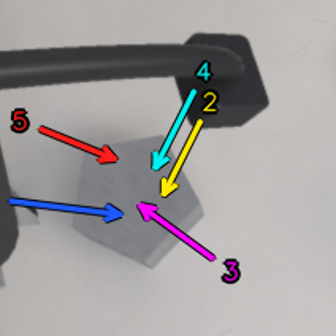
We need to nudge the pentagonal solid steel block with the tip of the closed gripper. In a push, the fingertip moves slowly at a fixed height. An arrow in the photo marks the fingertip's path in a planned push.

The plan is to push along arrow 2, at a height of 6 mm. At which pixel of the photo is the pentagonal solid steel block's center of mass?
(137, 201)

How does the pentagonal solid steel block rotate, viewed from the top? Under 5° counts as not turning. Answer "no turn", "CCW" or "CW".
CW
